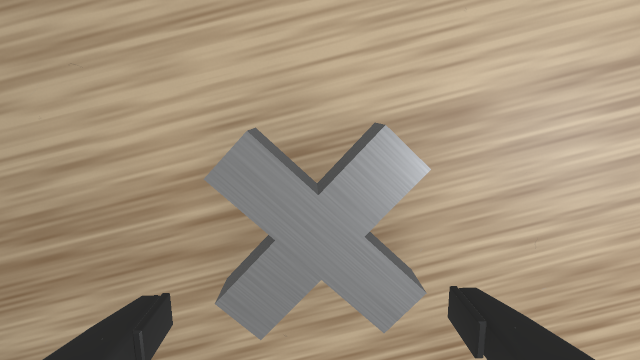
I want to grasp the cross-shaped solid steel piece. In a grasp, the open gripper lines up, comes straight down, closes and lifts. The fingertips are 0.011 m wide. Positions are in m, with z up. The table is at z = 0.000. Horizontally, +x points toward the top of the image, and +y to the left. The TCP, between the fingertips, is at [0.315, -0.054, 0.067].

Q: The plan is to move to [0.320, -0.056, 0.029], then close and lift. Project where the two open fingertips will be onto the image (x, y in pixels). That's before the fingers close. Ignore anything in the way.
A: [213, 243] and [419, 239]

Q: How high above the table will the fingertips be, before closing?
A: 0.029 m

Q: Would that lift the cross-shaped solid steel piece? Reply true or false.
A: false

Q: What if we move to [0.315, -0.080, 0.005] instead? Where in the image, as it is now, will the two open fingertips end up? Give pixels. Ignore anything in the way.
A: [278, 235] and [453, 232]

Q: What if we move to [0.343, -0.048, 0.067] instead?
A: [143, 217] and [435, 211]

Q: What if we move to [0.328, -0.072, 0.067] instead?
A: [233, 266] and [512, 260]

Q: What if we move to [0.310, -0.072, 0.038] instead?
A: [251, 277] and [466, 272]

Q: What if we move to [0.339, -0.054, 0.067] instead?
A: [165, 232] and [453, 226]
